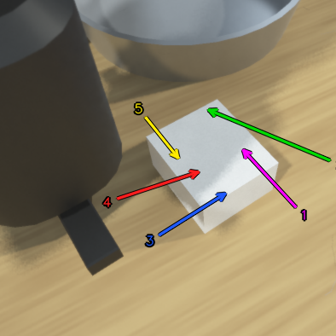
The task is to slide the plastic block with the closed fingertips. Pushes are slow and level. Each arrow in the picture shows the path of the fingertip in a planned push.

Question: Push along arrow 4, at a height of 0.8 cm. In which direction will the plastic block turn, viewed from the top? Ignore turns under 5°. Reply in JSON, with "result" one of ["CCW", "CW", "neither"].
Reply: {"result": "neither"}
